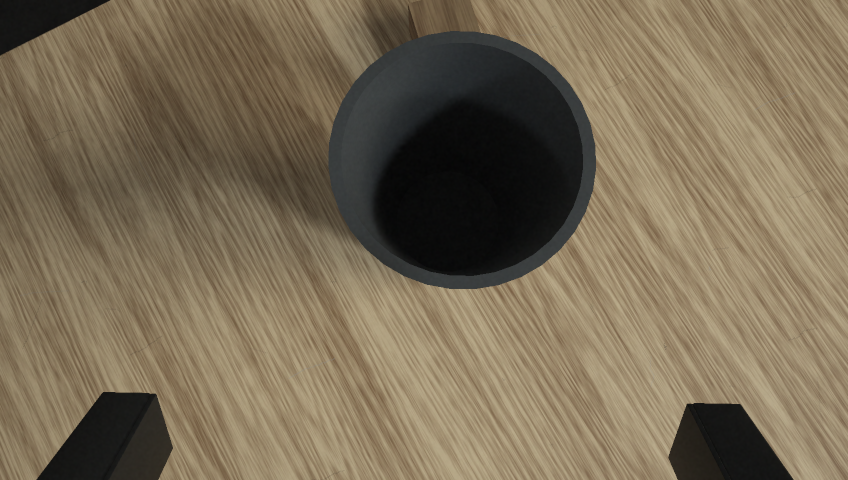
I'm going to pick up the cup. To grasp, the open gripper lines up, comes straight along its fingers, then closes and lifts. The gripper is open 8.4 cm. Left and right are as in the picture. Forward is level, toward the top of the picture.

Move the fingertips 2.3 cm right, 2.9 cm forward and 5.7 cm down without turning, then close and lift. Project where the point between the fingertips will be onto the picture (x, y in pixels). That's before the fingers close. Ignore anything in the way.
(506, 278)

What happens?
A finger catches its edge, and pushes it aside.
